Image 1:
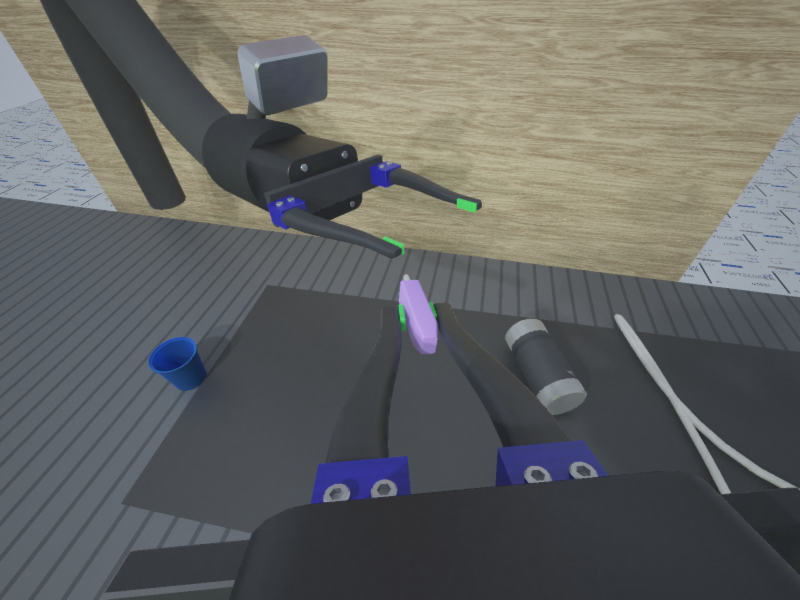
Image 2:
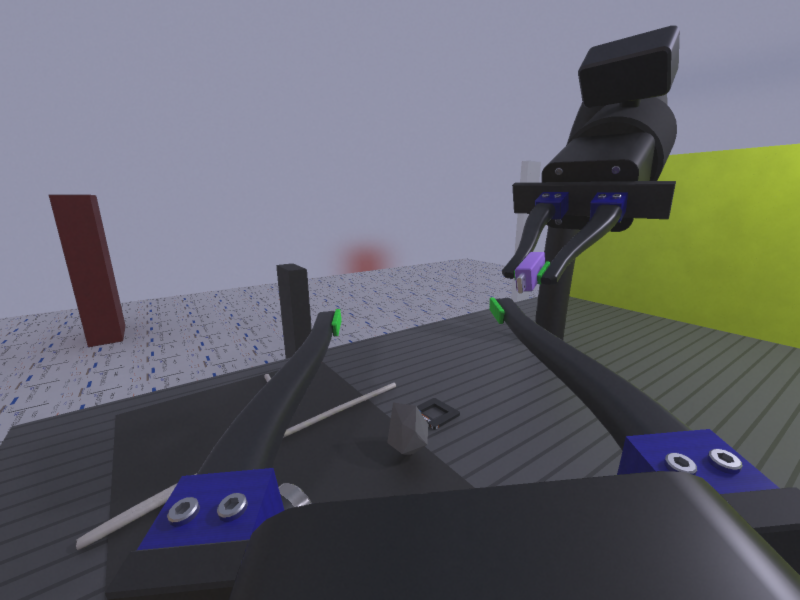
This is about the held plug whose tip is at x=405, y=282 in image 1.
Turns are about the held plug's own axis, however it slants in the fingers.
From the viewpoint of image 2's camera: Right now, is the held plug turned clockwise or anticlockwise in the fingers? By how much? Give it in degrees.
6 degrees anticlockwise
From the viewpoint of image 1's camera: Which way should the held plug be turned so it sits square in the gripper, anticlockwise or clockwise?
Anticlockwise
